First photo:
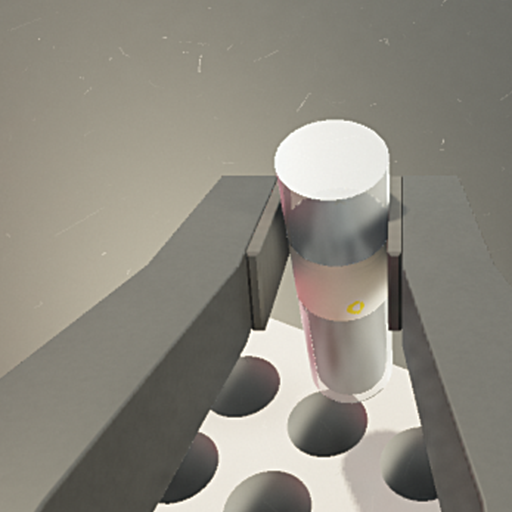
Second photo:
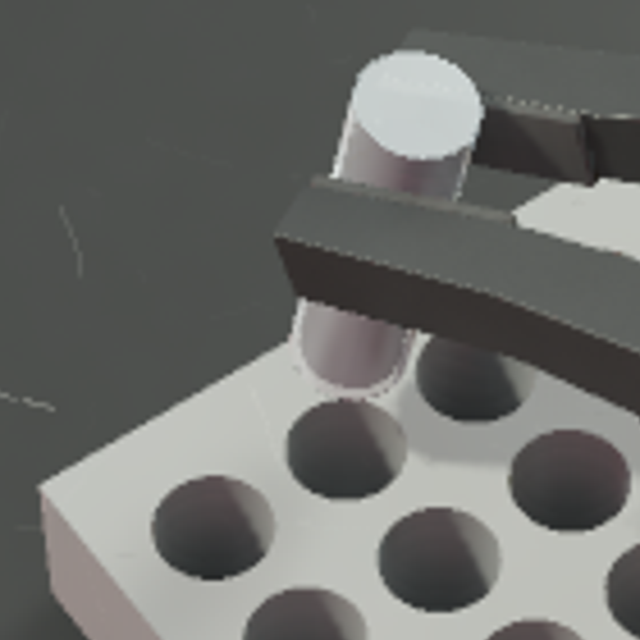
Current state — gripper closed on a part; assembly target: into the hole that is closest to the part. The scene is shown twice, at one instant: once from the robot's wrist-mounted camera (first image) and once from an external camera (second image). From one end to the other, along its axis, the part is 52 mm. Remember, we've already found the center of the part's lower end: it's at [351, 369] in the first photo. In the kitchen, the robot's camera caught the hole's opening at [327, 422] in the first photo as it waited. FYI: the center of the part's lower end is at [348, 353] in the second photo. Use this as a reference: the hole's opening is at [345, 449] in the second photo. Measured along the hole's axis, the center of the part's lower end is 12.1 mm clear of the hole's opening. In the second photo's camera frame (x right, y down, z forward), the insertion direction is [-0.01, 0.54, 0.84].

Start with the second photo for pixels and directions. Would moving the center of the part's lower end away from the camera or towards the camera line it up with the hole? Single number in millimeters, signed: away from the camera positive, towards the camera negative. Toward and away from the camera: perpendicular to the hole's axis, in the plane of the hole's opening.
-5.7

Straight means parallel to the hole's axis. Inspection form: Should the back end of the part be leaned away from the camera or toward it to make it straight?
The back end should be leaned 2.7° away from the camera.

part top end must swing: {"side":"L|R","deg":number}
{"side":"L","deg":9.0}

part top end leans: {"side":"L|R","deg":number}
{"side":"R","deg":9.0}
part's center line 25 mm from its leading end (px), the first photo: [343, 284]
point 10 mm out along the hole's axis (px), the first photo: [322, 387]
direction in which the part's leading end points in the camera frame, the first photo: [0.00, 0.66, 0.76]
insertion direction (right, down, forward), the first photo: [0.03, 0.77, 0.64]
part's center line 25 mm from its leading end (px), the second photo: [380, 238]
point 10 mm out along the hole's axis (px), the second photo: [345, 403]
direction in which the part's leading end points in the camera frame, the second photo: [-0.17, 0.50, 0.85]
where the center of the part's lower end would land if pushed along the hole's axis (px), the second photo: [349, 410]
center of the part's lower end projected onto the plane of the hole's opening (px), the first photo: [356, 411]

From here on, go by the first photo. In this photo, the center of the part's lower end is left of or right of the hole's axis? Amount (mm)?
5.6 mm right

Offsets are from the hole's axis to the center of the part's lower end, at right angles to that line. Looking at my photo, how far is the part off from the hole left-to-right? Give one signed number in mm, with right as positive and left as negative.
+5.6 mm
